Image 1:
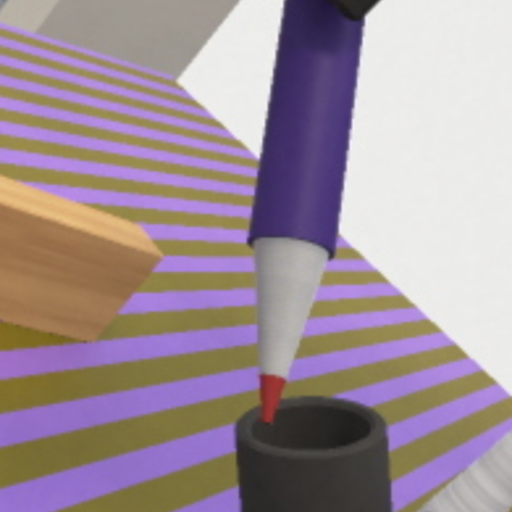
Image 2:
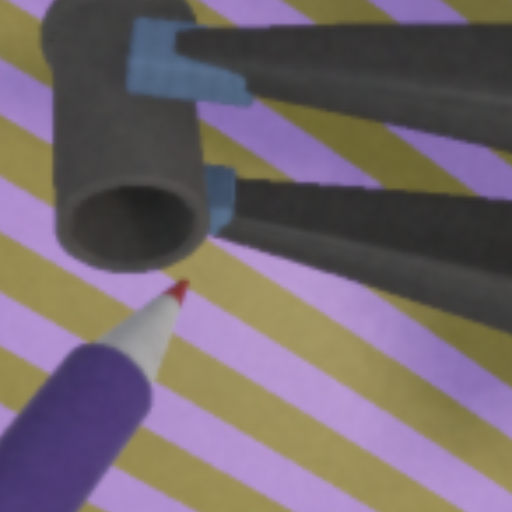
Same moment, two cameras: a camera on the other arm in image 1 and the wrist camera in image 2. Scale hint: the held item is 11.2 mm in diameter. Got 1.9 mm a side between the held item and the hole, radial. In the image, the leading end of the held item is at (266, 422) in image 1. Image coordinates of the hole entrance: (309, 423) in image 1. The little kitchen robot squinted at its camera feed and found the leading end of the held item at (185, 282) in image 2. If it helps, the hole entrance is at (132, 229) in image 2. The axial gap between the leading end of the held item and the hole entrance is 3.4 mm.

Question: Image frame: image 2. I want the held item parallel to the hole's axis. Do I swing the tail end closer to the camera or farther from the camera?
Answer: farther

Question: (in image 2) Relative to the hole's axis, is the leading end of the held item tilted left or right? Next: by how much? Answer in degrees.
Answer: 26 degrees right

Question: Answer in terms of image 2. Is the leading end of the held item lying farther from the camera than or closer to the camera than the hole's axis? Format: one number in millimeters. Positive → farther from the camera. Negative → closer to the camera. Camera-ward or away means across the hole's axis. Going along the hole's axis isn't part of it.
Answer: +7

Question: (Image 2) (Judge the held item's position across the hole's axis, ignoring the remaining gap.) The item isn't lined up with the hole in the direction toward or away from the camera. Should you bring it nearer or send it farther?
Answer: Nearer

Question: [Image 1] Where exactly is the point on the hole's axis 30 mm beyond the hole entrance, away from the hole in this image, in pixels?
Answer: (293, 189)

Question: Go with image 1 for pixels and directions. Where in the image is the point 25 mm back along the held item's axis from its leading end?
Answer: (294, 224)

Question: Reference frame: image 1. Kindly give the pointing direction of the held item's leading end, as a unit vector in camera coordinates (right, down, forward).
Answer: [-0.20, 0.91, -0.36]

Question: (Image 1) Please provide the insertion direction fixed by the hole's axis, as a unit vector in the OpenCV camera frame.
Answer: [0.09, 0.99, 0.13]

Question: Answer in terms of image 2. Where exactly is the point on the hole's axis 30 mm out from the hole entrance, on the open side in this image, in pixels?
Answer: (142, 450)

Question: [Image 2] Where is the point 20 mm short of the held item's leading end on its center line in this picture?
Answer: (114, 375)

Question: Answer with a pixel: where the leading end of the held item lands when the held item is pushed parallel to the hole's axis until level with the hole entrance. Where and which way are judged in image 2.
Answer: (183, 260)

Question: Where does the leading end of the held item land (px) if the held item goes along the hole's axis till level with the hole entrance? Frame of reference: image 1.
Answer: (268, 449)

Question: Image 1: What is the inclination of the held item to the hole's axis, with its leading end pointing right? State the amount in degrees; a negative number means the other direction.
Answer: -12

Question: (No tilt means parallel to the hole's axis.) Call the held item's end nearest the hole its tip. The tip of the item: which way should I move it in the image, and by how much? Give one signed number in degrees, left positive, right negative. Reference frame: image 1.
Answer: -12°
